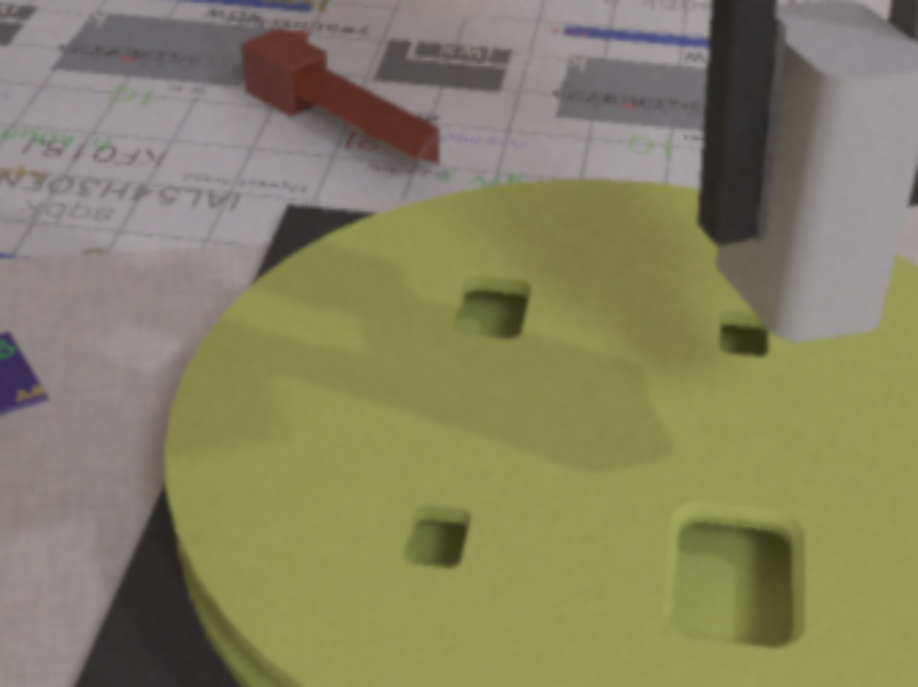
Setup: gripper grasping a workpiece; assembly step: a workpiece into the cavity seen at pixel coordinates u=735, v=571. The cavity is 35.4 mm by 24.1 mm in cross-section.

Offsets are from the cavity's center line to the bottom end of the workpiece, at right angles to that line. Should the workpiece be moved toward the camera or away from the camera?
toward the camera
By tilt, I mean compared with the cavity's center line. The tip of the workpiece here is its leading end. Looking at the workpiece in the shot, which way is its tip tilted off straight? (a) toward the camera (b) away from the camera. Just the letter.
a
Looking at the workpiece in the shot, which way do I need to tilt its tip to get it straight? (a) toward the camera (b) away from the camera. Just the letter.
b
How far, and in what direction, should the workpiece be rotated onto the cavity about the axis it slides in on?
26 degrees clockwise
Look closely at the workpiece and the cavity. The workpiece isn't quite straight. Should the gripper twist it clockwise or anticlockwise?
clockwise
